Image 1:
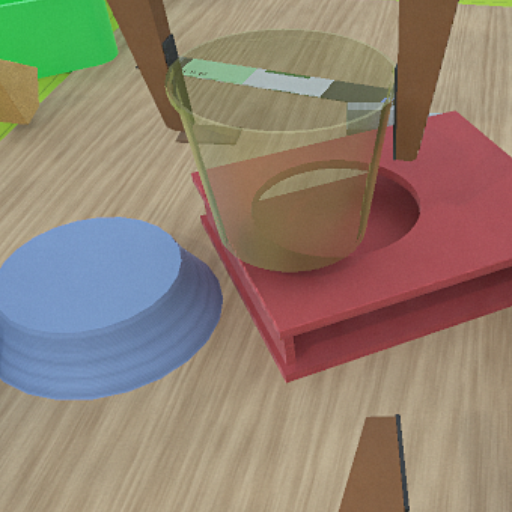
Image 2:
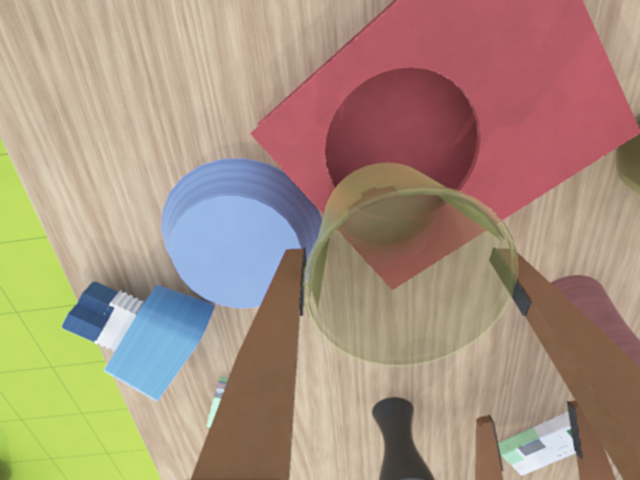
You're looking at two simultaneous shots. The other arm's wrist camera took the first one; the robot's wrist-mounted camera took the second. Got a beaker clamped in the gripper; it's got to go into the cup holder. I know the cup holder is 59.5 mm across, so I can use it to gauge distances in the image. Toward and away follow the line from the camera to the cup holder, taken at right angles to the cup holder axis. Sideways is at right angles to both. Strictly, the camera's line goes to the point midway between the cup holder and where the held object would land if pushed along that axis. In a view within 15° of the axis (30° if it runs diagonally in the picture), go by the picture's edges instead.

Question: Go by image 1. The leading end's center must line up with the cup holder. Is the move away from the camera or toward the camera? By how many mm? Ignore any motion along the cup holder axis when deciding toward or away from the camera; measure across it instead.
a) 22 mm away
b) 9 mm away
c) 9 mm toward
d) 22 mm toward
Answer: a

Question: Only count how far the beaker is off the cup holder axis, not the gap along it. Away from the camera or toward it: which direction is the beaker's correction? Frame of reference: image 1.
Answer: Away from the camera.

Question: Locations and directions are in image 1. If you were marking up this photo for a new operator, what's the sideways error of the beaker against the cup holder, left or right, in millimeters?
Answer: Left, 15 mm

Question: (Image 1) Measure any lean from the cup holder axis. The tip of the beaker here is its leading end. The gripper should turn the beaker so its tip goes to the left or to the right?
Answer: So the tip goes to the right.

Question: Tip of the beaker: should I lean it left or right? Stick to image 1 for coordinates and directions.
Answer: Right.

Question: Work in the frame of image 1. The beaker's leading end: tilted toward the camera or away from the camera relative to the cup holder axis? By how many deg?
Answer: 0 deg
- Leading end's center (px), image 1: (292, 224)
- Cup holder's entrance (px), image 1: (335, 204)
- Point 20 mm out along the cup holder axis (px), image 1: (334, 151)
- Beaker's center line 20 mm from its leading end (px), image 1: (289, 167)
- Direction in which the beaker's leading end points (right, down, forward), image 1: [-0.02, 0.65, 0.76]
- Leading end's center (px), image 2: (382, 219)
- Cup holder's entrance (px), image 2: (402, 151)
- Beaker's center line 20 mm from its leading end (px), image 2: (391, 243)
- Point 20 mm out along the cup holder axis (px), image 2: (413, 167)
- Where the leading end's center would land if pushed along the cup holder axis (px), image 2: (379, 212)
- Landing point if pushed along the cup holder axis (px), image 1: (294, 244)
